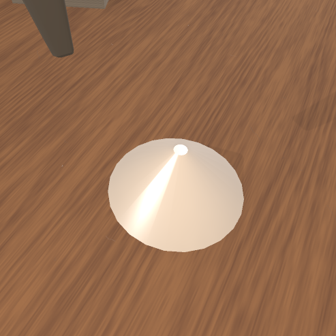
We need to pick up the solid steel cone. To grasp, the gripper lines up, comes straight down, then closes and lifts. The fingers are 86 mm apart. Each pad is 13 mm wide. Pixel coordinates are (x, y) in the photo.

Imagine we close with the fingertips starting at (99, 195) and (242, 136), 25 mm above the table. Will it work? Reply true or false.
false
